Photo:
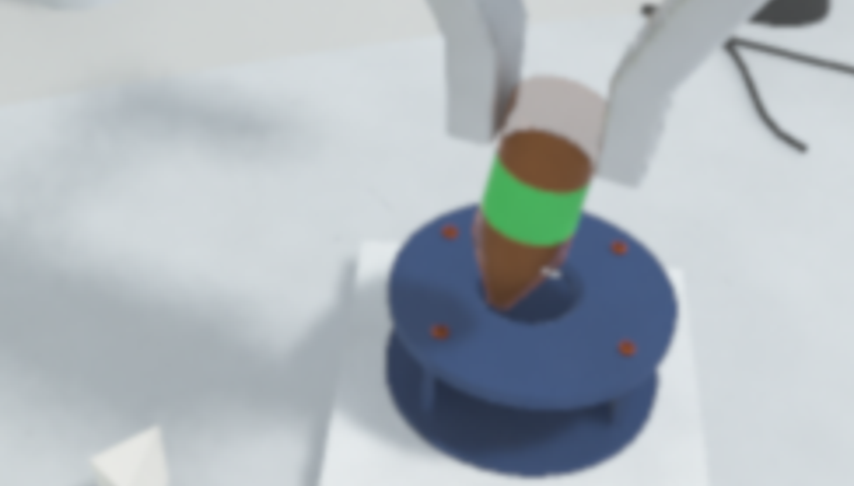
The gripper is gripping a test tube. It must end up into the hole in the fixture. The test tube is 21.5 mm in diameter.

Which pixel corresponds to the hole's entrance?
[527, 284]

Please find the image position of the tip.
[499, 301]

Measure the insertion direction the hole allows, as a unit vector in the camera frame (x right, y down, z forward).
[-0.03, 0.71, 0.70]

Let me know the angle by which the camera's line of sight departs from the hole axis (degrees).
49°

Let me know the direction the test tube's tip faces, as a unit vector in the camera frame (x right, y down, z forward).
[-0.16, 0.67, 0.73]

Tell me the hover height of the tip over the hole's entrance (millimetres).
10.6 mm

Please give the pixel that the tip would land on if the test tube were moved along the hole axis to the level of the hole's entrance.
[495, 333]

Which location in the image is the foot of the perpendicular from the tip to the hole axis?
[532, 252]

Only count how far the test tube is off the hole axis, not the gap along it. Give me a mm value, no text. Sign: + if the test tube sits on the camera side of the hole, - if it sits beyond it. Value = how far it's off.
19.4

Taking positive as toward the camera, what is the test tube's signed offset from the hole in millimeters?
+19.4 mm

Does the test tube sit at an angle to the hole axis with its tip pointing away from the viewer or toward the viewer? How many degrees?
away, 2°

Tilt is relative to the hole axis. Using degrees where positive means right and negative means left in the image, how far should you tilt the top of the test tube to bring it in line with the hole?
-8°

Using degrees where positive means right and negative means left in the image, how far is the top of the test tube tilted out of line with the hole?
8°
